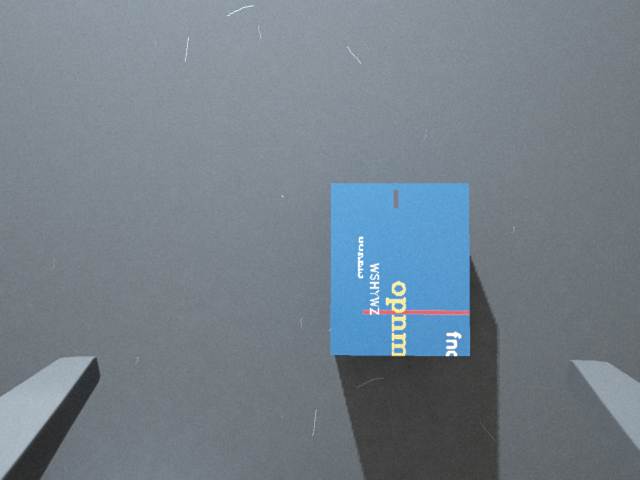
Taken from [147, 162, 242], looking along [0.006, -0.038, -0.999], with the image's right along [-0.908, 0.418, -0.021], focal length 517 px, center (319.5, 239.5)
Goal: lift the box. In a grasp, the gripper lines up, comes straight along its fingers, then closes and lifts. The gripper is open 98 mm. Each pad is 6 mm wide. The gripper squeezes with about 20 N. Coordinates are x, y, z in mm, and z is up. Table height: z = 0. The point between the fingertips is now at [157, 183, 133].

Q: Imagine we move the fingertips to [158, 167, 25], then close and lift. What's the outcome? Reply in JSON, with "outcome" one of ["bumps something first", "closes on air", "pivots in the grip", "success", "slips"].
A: {"outcome": "bumps something first"}

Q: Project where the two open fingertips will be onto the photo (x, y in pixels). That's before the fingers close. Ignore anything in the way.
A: [196, 278] and [430, 279]
